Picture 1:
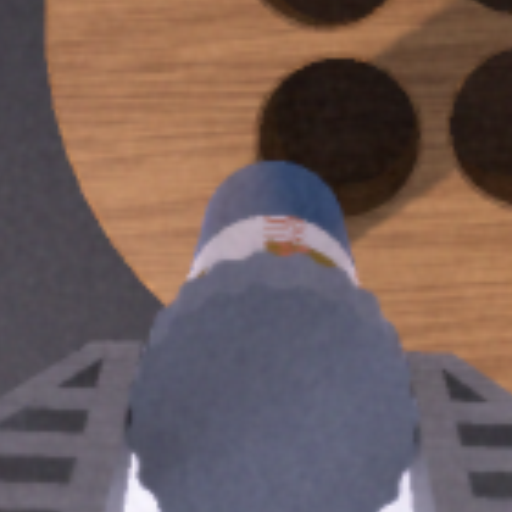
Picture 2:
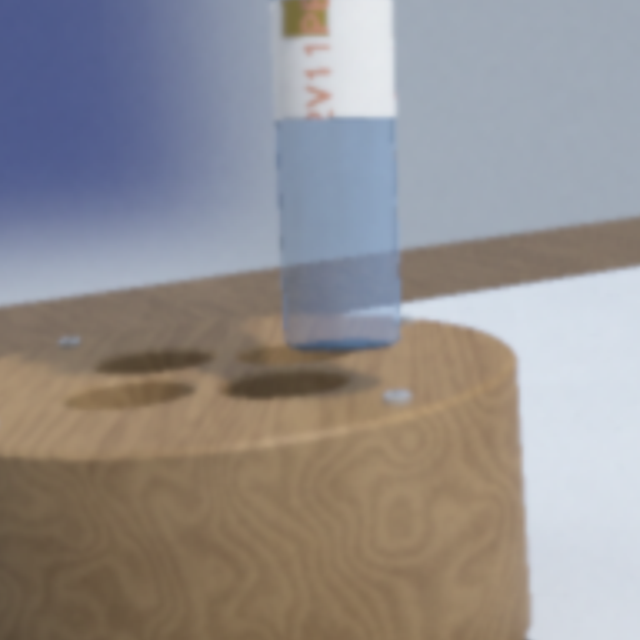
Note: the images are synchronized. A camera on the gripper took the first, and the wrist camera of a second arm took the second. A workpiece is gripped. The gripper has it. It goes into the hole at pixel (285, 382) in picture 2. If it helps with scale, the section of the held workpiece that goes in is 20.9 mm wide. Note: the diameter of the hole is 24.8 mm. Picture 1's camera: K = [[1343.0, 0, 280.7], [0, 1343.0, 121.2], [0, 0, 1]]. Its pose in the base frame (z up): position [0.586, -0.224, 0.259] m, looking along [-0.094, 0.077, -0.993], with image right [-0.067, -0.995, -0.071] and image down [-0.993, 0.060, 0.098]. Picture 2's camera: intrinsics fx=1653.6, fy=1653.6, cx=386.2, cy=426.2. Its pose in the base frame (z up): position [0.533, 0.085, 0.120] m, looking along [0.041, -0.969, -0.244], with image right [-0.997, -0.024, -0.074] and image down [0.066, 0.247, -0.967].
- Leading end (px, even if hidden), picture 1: (273, 228)
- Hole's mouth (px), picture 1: (339, 138)
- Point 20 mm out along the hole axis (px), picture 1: (334, 154)
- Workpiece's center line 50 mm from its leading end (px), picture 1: (273, 324)
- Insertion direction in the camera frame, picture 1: [0.07, -0.10, 0.99]
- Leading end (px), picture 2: (342, 345)
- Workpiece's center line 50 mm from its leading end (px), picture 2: (333, 61)
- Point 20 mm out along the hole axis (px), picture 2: (275, 277)
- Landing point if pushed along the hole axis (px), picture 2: (346, 390)
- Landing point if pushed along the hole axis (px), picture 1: (277, 219)
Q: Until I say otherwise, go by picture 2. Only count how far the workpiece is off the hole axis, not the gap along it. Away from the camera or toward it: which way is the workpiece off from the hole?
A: toward
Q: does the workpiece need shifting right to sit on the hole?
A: no
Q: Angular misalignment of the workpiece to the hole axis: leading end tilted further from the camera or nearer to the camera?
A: Nearer
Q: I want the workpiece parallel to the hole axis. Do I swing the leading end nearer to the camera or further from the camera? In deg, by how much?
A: Further, 4 degrees
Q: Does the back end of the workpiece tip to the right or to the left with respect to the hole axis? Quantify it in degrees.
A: Right, 3 degrees
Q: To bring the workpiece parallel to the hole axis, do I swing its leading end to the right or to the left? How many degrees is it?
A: Right, 3 degrees
